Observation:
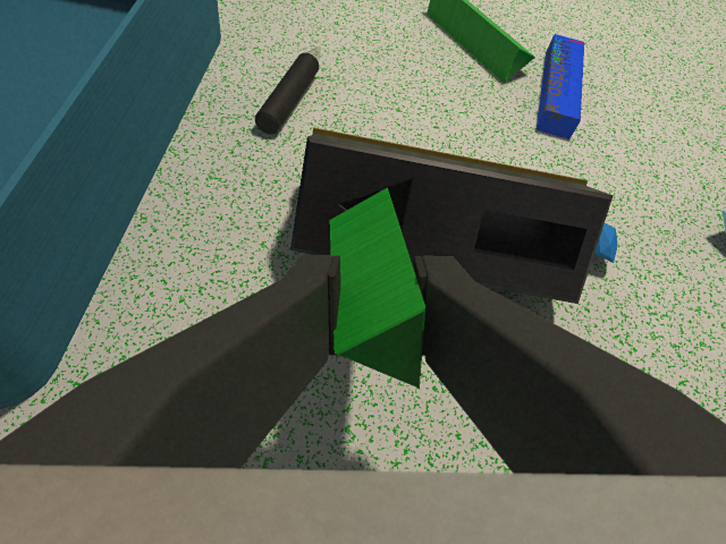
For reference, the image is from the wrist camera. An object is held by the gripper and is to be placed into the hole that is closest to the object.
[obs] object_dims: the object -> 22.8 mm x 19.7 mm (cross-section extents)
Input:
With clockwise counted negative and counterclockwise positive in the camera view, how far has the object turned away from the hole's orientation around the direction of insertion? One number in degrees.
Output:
+11°
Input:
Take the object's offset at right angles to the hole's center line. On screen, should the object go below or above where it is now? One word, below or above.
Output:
above
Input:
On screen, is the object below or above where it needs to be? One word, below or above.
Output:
below
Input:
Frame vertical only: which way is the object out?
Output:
Toward the bottom
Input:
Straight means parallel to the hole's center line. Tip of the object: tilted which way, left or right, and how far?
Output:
6° to the left
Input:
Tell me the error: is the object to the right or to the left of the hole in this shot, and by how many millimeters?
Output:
To the left, 5 millimeters
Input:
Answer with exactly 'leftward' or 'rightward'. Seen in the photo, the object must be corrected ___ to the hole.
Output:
rightward
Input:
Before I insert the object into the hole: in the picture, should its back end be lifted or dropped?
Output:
Lifted
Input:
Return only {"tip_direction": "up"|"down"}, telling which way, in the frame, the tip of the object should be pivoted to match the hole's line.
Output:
{"tip_direction": "down"}
